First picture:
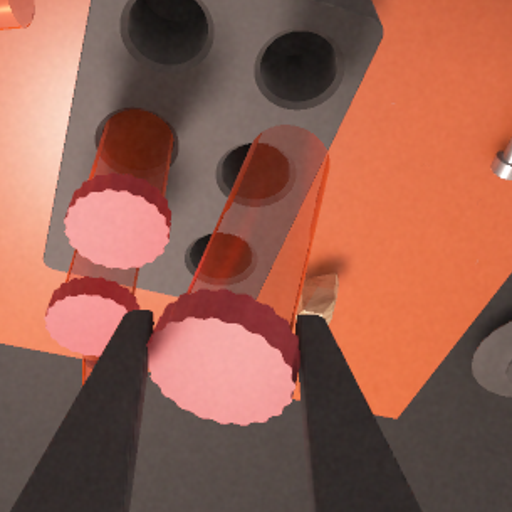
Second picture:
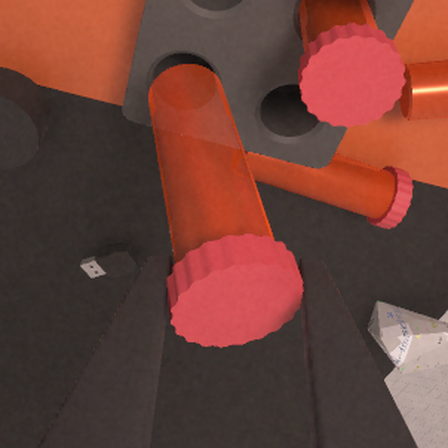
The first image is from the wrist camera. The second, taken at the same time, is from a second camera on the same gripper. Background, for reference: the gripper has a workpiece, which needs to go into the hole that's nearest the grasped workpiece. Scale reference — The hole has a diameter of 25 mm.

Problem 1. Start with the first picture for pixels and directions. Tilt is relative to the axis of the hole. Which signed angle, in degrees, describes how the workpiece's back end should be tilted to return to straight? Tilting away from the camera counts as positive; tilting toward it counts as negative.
+5°
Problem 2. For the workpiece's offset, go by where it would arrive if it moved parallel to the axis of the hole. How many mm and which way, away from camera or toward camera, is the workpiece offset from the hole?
13.3 mm away from the camera.
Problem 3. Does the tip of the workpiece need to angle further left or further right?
Further left
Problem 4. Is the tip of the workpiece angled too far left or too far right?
Too far right
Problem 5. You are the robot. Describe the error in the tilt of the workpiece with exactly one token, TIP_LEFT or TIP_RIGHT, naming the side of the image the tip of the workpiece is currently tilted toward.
TIP_RIGHT
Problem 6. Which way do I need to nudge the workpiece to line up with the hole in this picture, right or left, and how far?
Right, 6.3 mm
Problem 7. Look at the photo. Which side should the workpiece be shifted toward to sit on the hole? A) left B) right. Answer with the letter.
B
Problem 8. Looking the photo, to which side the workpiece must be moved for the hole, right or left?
Right
